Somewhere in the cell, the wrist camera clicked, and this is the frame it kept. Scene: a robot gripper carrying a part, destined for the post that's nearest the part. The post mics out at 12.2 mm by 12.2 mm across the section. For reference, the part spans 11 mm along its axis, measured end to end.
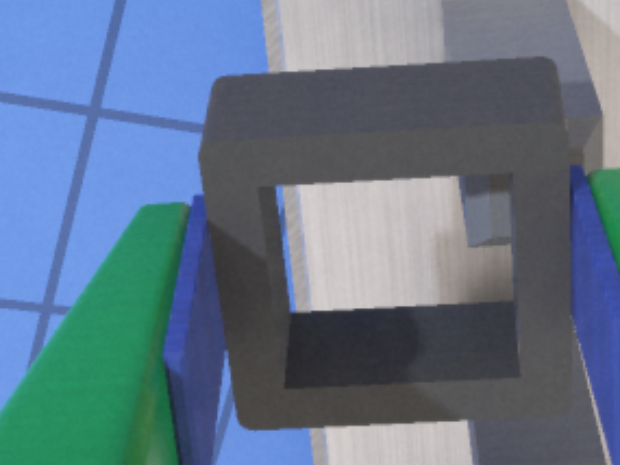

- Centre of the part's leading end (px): (394, 212)
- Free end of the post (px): (536, 193)
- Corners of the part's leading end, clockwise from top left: (209, 74), (557, 53), (562, 337), (248, 353)
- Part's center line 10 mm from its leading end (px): (393, 277)
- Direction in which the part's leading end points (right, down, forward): [0.02, -0.55, 0.84]
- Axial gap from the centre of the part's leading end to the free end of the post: 2.7 mm
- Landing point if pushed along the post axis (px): (393, 197)

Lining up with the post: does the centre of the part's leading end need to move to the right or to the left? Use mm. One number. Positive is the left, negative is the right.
-12.3

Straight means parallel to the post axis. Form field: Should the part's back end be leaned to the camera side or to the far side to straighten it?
The back end should be leaned 3° to the camera side.

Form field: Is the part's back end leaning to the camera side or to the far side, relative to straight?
The back end leans 3° to the far side.

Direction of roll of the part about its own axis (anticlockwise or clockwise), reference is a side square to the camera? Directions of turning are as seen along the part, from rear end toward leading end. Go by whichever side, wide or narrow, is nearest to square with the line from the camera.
Anticlockwise

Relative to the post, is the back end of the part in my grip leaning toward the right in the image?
No
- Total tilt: 4°
